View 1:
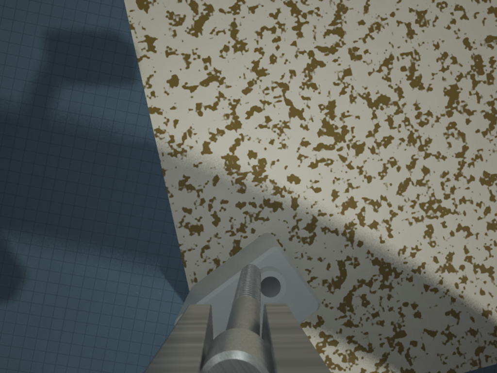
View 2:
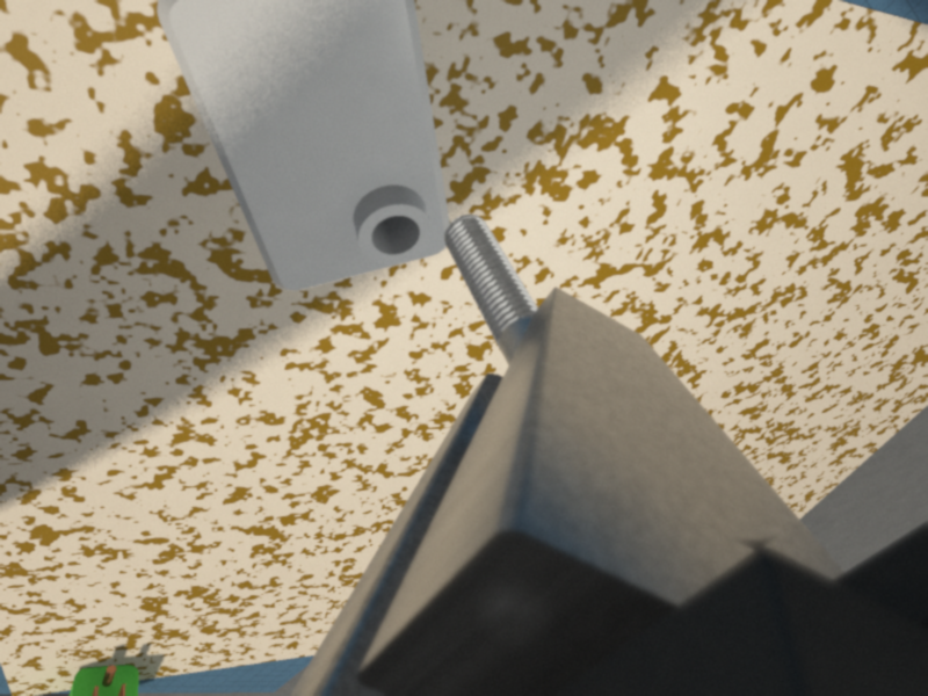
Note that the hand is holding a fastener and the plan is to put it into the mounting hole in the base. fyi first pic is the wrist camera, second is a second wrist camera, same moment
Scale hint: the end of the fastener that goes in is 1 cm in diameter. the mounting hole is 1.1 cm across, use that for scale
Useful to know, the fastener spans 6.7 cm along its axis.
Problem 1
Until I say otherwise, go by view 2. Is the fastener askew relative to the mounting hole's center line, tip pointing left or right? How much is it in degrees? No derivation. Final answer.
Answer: 4 degrees left

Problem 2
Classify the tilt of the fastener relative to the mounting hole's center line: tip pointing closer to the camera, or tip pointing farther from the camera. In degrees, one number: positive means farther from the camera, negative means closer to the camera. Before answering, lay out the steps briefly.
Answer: Tip at [465, 232]
30 mm back along its center line: [514, 320]
If it were straight, that would be at [505, 332]
The difference has a component of 6.9 px closer to the camera
At about 3.47 px/mm, that's 6.9 / 3.47 = 2.0 mm
Its back end leans asin(2.0 / 30) = 4° that way, so its tip points farther from the camera
Answer: +4
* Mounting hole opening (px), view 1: [270, 286]
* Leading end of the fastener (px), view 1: [250, 273]
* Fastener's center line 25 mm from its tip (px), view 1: [247, 297]
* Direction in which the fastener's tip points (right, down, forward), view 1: [0.06, 0.01, 1.00]
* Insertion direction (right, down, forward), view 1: [-0.04, 0.00, 1.00]
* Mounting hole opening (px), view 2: [395, 235]
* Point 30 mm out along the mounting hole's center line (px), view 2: [424, 330]
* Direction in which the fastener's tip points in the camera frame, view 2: [-0.30, -0.66, 0.69]
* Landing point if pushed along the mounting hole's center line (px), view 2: [456, 210]
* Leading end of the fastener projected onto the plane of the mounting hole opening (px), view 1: [250, 268]

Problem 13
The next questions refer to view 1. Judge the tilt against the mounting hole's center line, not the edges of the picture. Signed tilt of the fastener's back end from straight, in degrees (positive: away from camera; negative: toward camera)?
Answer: -2°

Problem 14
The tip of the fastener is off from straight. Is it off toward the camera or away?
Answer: away
